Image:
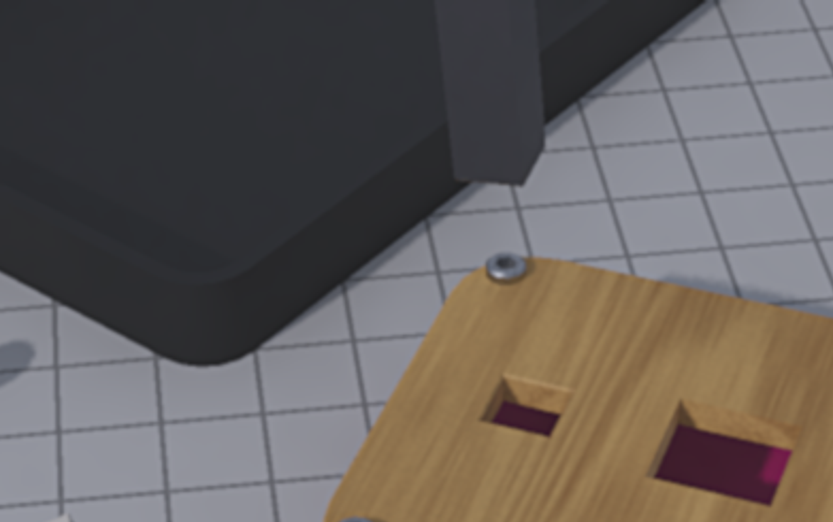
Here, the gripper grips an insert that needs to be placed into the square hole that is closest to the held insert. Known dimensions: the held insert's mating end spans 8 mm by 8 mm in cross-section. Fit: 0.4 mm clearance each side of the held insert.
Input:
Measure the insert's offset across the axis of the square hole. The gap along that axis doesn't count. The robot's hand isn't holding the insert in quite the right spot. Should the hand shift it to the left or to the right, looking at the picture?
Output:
It should shift it to the right.
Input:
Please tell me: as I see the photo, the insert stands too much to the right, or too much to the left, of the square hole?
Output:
Too much to the left
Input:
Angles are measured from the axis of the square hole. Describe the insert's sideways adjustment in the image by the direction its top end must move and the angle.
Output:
Right, 6°
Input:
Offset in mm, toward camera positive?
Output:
-1 mm
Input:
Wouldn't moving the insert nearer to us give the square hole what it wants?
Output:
Yes
